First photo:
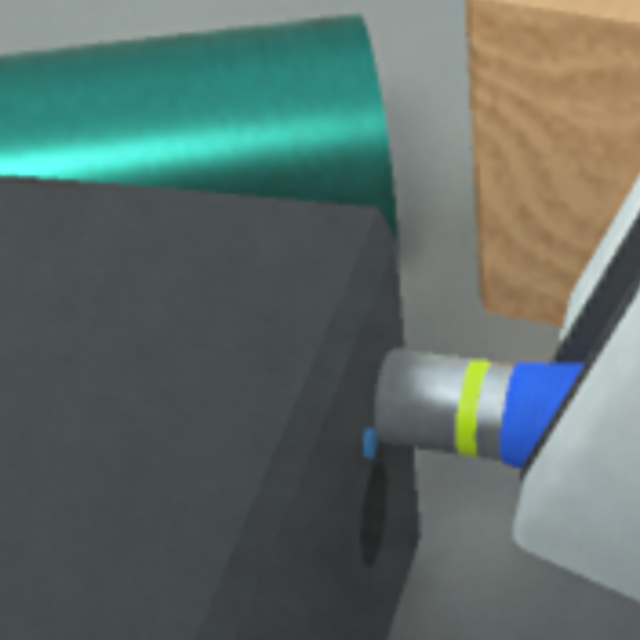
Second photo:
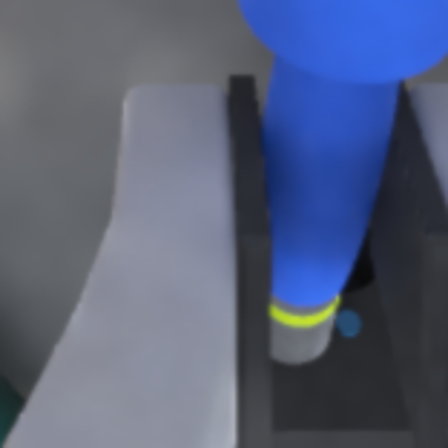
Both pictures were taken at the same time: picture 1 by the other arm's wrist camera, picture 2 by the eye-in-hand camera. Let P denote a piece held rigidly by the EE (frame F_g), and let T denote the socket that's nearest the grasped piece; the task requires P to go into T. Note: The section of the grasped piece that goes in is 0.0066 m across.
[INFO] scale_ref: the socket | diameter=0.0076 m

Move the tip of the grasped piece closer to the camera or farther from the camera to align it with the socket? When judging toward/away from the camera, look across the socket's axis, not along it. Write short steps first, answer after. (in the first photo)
The first photo: tip at [387, 396], socket at [374, 514]
The second photo: tip at [290, 326], socket at [339, 252]
Let g be the gap along the axis, d the offset away from the first photo's camera, and s the offset downward in the first photo
s ≈ -8.4 mm
In the first photo it looks 0.0 mm out along the axis: 0.97 g + 0.23 d + 0.01 s = 0.0
In the second photo it looks -3.1 mm across the axis (right is positive): -0.88 d + 0.47 s = -3.1
Solving: g = 0.3 mm, d = -1.0 mm
Final answer: farther

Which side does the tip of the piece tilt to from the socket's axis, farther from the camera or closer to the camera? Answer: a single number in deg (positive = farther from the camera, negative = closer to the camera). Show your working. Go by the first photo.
If it were straight, the piece would be seen about 77° from end-on
It's seen about 76° from end-on
Its rear end leans 77 - 76 = 1° closer to the camera, so its tip points farther from the camera
Final answer: 1
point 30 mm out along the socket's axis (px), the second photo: [373, 20]
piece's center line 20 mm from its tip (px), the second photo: [316, 178]
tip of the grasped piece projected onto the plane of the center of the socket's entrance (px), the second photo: [290, 328]
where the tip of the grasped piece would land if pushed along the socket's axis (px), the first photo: [383, 395]
